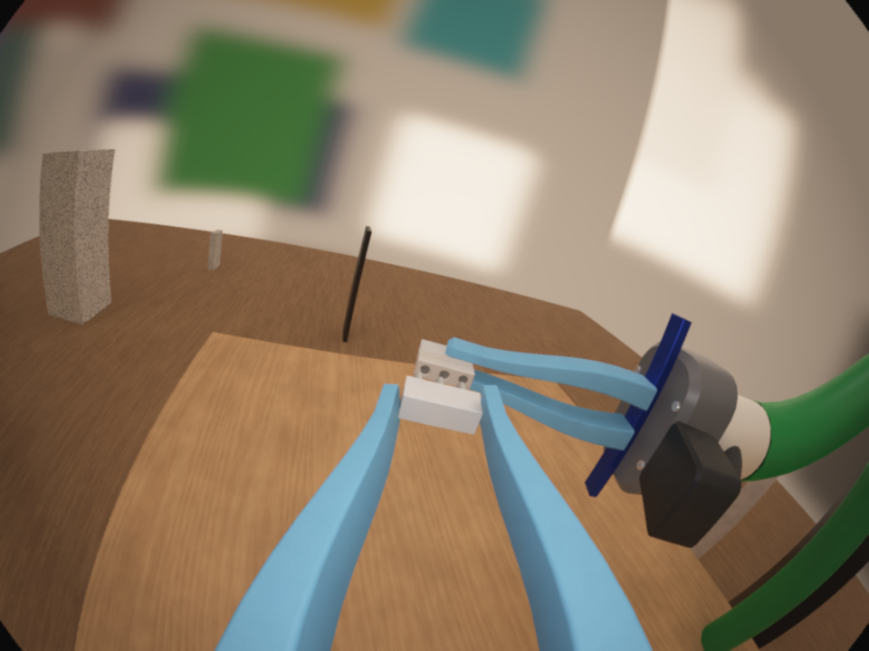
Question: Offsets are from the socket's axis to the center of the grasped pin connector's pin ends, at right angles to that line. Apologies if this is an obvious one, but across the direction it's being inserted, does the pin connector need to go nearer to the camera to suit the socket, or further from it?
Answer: further

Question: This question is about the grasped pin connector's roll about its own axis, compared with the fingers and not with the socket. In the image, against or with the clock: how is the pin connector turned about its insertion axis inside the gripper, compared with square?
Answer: with the clock

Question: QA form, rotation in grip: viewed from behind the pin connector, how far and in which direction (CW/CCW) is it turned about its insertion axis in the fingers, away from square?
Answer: 15.3° CW

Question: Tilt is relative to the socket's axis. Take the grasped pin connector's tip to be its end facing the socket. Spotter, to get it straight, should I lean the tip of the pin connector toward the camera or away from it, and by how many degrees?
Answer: Away from the camera, 2.8°

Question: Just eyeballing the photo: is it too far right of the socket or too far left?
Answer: It's too far left.

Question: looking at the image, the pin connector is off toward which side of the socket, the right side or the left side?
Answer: the left side

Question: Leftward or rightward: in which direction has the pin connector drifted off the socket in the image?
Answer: Leftward
